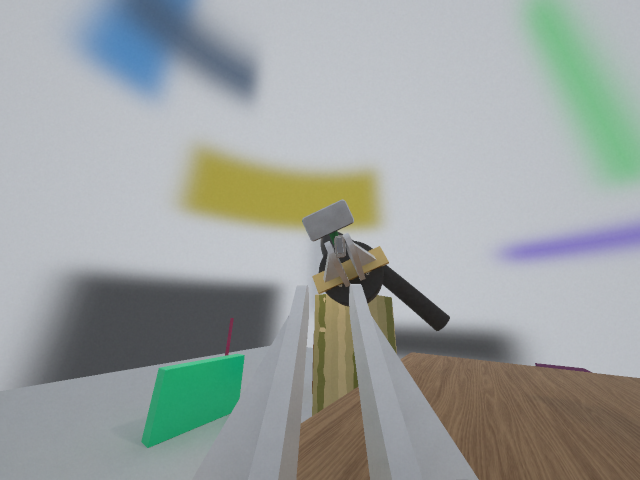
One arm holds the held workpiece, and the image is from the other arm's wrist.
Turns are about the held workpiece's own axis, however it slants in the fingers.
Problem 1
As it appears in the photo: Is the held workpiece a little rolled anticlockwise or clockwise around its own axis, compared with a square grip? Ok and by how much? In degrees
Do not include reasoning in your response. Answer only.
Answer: clockwise, 19°
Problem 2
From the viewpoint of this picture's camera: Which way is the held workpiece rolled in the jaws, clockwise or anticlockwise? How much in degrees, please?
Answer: clockwise, 19°
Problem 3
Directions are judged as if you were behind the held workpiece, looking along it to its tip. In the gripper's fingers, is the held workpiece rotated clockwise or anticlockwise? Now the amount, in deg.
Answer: anticlockwise, 19°
